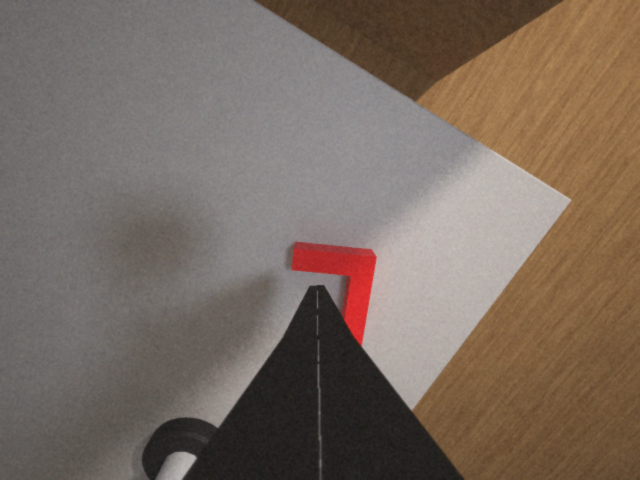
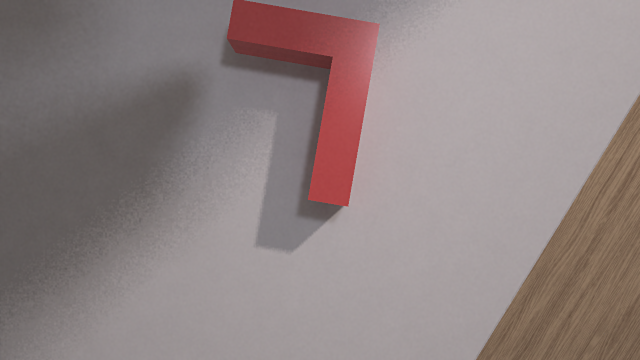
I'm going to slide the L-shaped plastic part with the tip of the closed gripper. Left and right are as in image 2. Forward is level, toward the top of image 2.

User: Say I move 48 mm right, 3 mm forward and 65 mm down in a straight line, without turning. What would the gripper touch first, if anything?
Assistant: Nothing
